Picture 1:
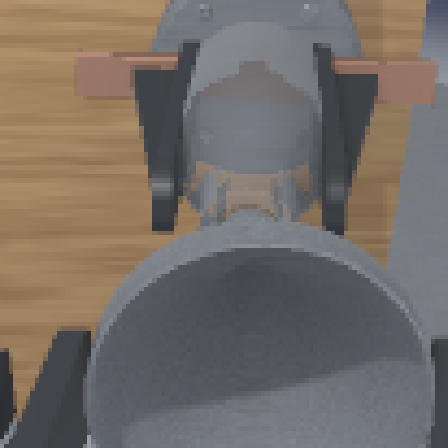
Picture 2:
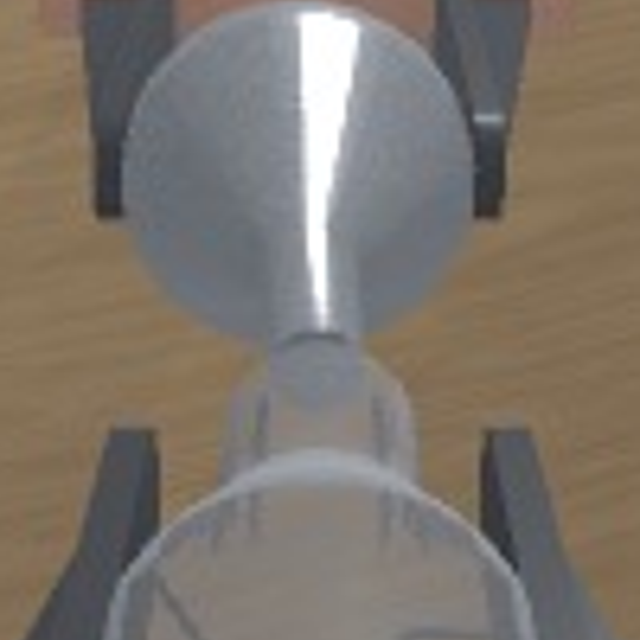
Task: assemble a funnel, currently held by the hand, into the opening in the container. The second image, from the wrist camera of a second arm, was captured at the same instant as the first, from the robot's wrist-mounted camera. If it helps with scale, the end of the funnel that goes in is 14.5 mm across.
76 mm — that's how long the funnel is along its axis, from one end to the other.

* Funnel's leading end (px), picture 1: (249, 232)
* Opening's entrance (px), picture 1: (247, 237)
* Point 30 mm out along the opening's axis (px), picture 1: (244, 295)
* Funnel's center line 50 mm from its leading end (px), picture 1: (256, 334)
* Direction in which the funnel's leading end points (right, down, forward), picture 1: [-0.03, -0.30, 0.95]
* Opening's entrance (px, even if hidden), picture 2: (319, 426)
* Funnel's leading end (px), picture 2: (316, 371)
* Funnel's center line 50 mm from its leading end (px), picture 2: (302, 225)
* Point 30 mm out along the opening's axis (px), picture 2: (319, 329)
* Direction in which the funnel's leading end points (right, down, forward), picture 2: [0.04, 0.31, -0.95]
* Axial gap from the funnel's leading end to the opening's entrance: 7.1 mm
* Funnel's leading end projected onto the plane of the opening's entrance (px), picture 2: (316, 395)
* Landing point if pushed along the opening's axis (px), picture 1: (249, 220)
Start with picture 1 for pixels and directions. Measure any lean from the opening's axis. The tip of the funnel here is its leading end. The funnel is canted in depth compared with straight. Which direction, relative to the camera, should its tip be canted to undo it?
Toward the camera
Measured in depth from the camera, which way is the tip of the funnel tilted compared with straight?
Away from the camera
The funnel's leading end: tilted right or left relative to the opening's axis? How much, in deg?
Left, 2°
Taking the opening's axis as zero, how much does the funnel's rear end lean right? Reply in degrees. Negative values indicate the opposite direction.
2
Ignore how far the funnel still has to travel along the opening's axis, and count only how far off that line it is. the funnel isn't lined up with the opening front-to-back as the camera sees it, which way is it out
forward, toward the camera
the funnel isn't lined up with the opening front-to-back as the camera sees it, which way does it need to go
back, away from the camera
